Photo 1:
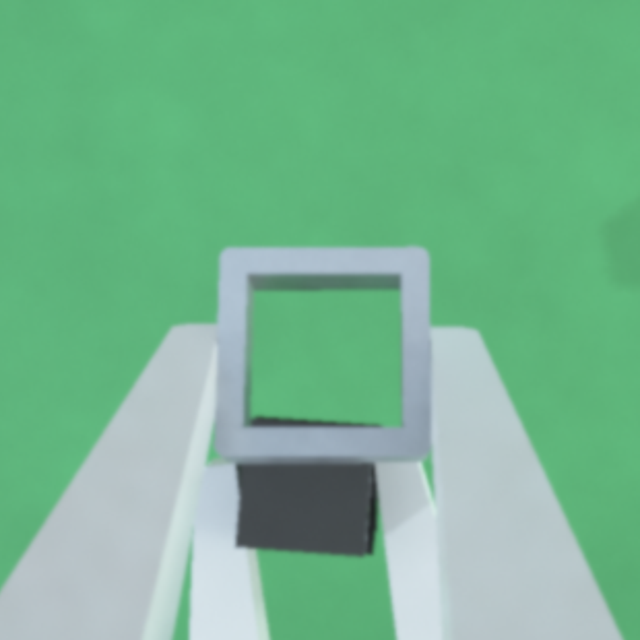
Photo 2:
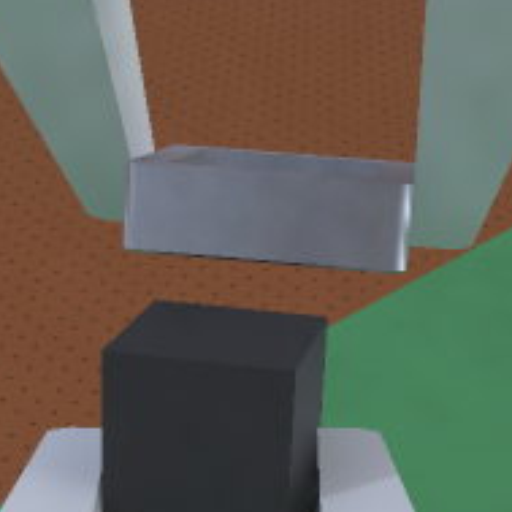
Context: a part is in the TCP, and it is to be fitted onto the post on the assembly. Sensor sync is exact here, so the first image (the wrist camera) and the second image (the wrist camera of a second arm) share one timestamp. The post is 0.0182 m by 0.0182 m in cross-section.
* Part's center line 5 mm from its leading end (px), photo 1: (324, 354)
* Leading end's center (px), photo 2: (277, 244)
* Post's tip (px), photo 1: (304, 486)
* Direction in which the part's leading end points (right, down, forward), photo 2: [-0.06, 0.96, 0.28]

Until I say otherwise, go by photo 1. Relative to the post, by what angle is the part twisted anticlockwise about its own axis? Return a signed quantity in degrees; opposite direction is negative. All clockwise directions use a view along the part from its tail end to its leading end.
4
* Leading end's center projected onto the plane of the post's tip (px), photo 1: (328, 365)

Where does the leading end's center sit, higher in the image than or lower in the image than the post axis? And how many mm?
Higher, 17 mm

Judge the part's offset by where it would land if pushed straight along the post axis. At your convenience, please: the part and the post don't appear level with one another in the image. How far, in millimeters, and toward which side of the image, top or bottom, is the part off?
Toward the top, 17 mm
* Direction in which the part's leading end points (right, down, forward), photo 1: [0.00, 0.24, 0.97]

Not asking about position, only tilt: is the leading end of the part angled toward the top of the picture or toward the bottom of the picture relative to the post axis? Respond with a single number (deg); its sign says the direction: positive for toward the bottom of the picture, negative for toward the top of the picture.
6

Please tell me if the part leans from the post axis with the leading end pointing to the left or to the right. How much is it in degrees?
Left, 1°
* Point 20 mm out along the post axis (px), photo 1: (292, 489)
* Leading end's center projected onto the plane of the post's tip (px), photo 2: (274, 289)
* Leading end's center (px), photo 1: (326, 362)
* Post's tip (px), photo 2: (220, 332)

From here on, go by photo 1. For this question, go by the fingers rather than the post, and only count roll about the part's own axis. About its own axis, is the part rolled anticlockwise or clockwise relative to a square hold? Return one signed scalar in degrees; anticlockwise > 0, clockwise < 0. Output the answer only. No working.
1
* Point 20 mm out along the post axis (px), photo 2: (227, 122)
